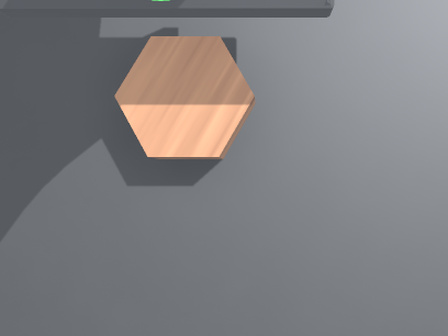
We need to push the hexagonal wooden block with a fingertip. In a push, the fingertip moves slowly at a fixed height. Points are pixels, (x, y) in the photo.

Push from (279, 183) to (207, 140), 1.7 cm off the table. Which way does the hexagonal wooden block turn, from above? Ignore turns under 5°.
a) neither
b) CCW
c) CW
c
